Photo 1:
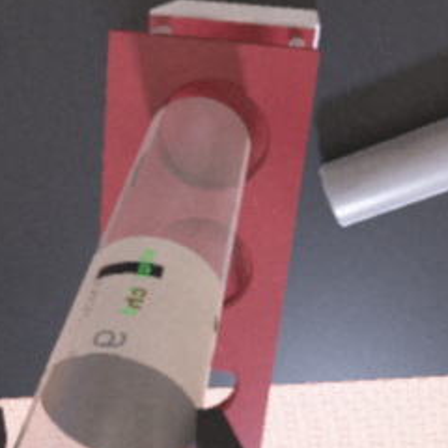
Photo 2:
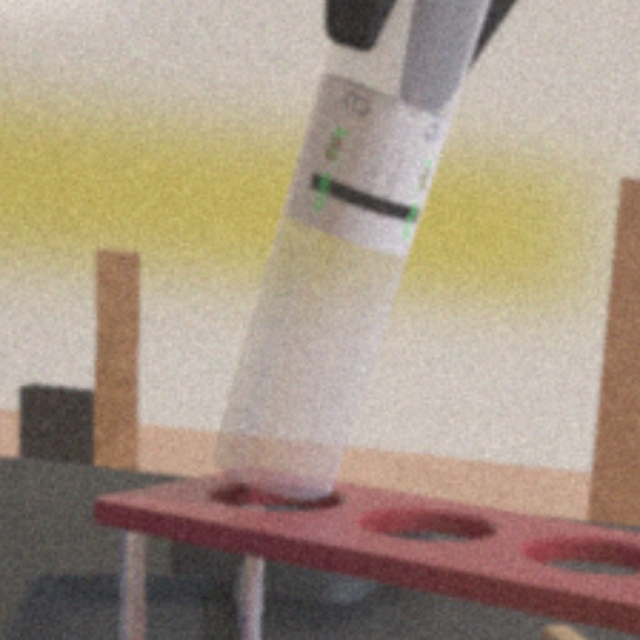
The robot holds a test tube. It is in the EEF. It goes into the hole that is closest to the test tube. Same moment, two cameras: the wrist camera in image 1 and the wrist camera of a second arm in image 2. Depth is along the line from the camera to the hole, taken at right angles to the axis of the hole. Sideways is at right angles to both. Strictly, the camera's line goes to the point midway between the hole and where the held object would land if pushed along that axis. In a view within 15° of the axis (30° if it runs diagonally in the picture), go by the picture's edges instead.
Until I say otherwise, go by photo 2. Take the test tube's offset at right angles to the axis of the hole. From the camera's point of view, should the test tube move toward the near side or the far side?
Toward the far side.
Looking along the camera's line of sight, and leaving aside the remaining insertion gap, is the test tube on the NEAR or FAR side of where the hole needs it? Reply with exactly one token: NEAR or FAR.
NEAR
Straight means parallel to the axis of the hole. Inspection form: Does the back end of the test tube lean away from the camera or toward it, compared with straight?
The back end leans 9° toward the camera.
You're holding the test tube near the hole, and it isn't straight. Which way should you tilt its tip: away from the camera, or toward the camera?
toward
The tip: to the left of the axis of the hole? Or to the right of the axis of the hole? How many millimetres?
Left, 1.3 mm
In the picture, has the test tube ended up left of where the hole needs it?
Yes
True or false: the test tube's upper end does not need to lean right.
true
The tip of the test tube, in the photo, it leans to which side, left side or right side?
left
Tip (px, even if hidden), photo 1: (199, 140)
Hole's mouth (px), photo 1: (211, 136)
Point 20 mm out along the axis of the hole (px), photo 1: (201, 156)
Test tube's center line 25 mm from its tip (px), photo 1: (182, 195)
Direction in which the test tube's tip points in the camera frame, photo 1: [0.20, -0.56, 0.80]
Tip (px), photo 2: (272, 475)
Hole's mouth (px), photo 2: (277, 495)
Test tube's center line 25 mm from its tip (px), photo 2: (303, 373)
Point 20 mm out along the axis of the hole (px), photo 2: (280, 409)
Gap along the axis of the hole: 5.1 mm
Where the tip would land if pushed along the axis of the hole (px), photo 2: (271, 497)
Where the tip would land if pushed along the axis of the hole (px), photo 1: (201, 136)
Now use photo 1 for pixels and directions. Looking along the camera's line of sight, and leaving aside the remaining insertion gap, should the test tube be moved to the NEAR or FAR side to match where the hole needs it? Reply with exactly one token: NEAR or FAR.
NEAR
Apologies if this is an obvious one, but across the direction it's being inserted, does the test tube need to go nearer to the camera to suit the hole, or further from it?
nearer
